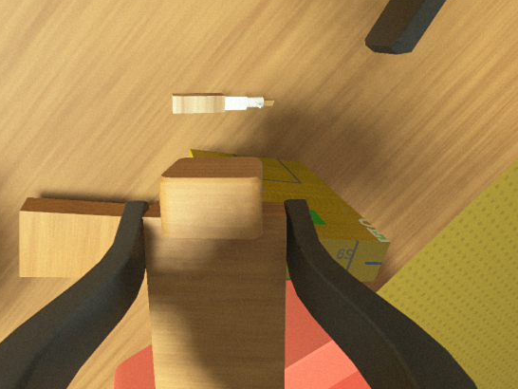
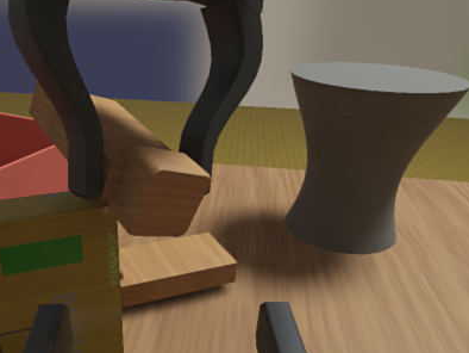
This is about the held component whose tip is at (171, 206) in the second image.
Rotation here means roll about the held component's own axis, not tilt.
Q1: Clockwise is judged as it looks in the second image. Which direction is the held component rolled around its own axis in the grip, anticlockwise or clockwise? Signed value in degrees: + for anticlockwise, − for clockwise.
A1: -7
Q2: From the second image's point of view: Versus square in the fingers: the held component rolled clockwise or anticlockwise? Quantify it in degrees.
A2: clockwise, 7°
